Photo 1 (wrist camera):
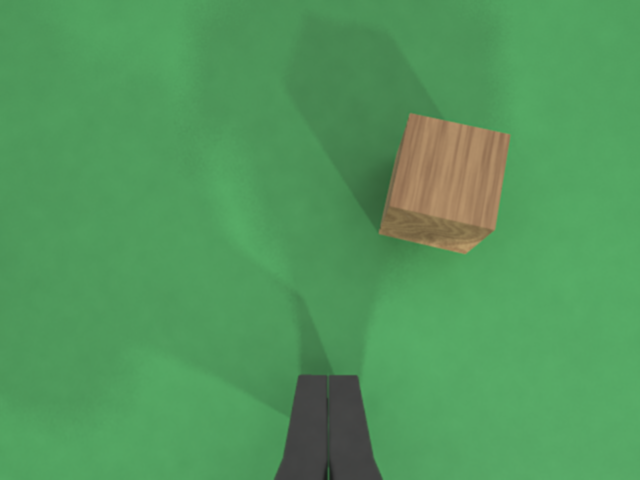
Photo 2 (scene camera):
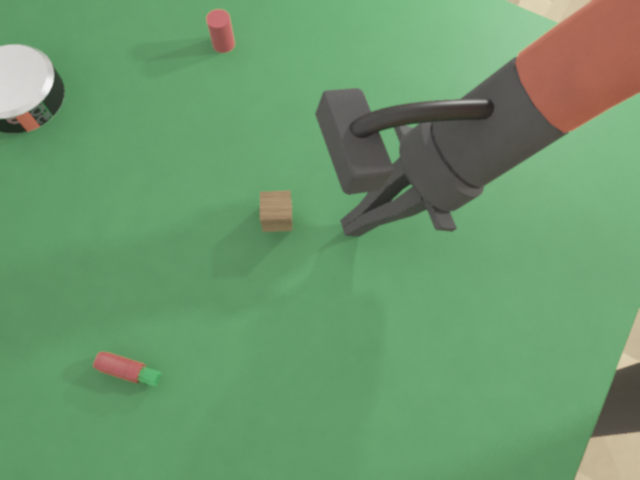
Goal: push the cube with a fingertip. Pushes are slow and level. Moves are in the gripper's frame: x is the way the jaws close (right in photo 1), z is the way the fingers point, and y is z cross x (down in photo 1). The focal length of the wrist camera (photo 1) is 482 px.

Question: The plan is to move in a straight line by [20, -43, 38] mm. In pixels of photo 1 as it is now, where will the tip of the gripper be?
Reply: [395, 201]

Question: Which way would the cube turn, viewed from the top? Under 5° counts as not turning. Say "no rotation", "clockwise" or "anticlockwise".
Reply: clockwise
